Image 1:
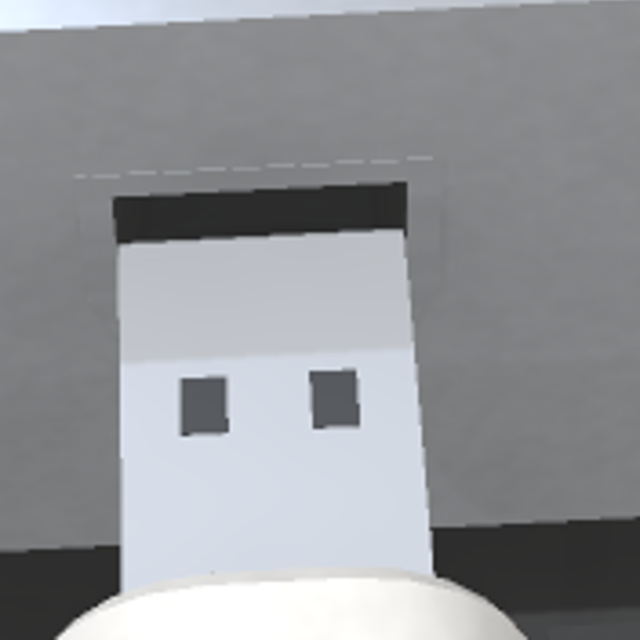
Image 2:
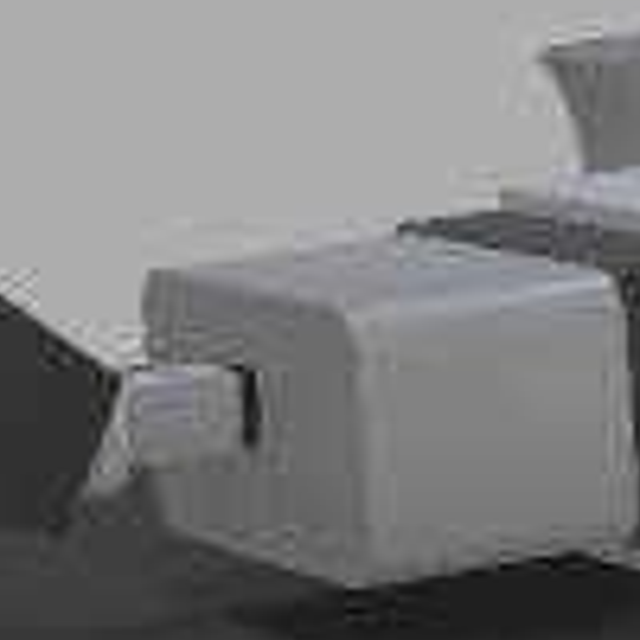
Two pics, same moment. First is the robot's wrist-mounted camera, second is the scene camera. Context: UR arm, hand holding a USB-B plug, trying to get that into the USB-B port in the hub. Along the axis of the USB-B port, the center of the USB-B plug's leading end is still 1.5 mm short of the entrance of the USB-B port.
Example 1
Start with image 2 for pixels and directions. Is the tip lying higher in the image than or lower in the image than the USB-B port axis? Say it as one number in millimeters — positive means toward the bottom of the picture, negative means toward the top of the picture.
0
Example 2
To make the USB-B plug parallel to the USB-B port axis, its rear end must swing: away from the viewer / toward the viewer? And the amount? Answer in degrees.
0.0°
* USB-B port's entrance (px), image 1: (263, 270)
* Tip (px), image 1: (264, 308)
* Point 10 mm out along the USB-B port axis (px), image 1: (278, 573)
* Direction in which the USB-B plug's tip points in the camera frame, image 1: [-0.04, -0.67, 0.74]
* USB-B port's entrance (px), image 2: (240, 406)
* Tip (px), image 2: (225, 406)
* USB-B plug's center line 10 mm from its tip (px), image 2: (124, 421)
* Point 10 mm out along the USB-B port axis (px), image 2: (139, 421)
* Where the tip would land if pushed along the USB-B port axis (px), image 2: (240, 404)
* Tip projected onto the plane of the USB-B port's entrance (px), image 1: (262, 266)
